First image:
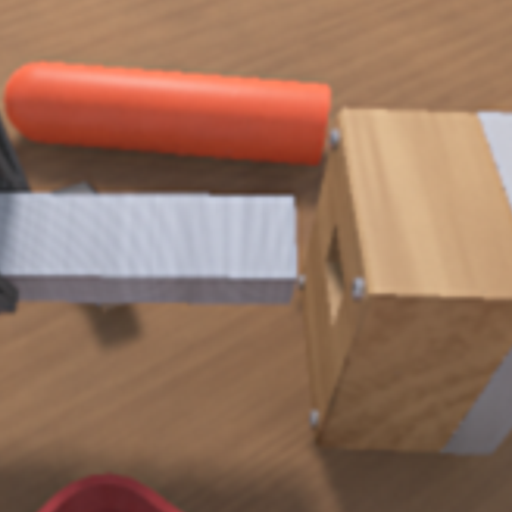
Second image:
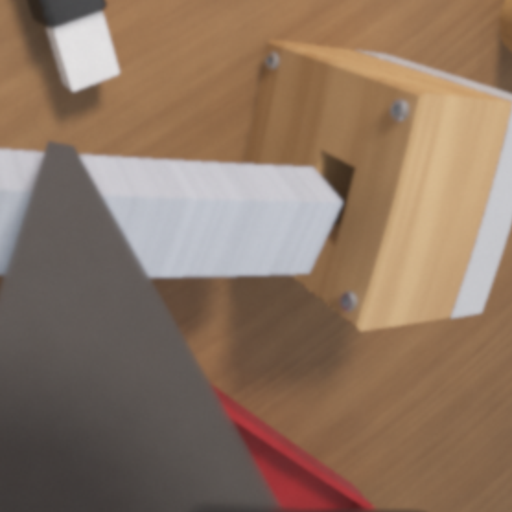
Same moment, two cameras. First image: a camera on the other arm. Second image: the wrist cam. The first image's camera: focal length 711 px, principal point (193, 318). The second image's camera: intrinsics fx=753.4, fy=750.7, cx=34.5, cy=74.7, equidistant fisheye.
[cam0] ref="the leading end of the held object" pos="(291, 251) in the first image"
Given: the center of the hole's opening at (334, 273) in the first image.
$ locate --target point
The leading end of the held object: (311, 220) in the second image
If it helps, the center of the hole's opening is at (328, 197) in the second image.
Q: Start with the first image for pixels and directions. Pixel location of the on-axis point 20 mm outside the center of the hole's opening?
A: (252, 270)
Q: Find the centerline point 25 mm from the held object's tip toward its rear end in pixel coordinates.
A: (183, 250)
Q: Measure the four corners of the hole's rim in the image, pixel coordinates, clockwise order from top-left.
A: (335, 222), (344, 287), (333, 325), (325, 261)
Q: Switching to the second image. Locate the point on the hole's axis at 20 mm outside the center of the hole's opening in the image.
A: (264, 197)
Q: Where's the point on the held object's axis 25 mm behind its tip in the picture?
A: (219, 219)
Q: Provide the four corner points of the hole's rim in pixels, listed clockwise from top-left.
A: (321, 149), (355, 167), (334, 246), (303, 224)
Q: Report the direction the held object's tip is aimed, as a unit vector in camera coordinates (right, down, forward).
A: [0.96, 0.09, 0.25]
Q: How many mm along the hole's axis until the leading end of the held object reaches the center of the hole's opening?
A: 11.9 mm
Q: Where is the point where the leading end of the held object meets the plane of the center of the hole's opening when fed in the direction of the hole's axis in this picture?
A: (349, 219)
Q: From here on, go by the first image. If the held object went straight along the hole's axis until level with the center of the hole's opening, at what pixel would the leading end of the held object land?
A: (343, 253)
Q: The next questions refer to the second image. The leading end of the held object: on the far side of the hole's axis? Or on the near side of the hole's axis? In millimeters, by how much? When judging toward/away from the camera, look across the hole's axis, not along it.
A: 8.1 mm to the near side
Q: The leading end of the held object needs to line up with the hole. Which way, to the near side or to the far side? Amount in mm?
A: 8.1 mm to the far side
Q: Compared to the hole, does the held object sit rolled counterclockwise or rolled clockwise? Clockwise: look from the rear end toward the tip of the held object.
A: clockwise
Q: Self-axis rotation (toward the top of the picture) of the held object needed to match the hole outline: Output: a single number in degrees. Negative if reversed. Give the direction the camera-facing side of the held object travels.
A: +14
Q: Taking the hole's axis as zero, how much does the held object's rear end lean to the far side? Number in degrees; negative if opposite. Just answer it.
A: +2
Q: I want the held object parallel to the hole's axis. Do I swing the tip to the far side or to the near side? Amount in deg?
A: 2° to the far side
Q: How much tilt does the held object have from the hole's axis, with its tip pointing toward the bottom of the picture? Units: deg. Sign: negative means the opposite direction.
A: +1
